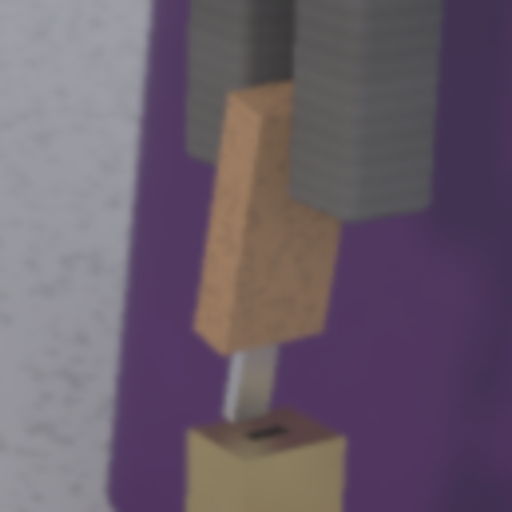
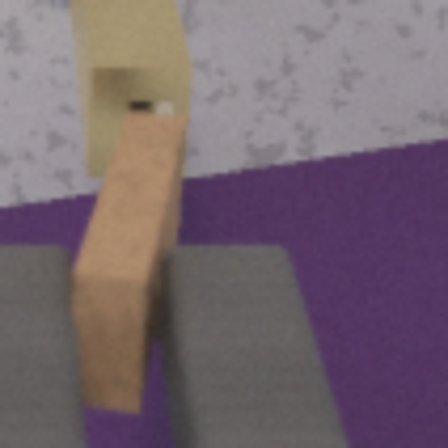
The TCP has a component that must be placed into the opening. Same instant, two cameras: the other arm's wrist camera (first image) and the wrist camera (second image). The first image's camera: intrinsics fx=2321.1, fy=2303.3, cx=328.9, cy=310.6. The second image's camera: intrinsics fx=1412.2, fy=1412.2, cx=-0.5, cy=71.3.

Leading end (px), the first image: (245, 414)
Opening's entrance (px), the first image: (267, 432)
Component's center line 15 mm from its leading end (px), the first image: (268, 272)
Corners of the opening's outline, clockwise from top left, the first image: (243, 434), (279, 425), (290, 431), (254, 440)
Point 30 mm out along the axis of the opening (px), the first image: (280, 108)
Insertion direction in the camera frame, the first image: [-0.05, 0.94, 0.33]
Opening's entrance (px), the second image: (139, 123)
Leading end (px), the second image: (166, 121)
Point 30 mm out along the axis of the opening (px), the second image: (178, 345)
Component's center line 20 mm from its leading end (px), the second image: (133, 245)
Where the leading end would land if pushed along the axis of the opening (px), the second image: (164, 114)
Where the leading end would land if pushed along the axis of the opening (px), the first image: (244, 426)

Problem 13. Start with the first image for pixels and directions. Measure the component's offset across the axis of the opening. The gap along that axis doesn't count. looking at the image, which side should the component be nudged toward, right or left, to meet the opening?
right

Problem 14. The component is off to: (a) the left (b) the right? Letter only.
a

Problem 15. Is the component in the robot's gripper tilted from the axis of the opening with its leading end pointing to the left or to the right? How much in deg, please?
Left, 6°

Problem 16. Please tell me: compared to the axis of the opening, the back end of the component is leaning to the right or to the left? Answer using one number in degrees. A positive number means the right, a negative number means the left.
6

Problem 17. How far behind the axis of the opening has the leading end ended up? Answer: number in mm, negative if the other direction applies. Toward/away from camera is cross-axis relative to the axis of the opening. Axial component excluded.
1.2

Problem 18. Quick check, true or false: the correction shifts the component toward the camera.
True

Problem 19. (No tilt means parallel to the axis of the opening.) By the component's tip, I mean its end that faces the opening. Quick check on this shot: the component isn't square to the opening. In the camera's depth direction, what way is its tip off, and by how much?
Away from the camera, 12°

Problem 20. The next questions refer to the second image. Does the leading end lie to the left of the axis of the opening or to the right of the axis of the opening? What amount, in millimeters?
Right, 2.3 mm

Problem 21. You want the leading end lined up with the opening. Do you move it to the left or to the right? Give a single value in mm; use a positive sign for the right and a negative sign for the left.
-2.3

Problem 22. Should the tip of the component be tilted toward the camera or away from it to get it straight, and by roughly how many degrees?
Toward the camera, 5°

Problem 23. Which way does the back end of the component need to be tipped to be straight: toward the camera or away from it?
The back end needs to be tipped away from the camera.
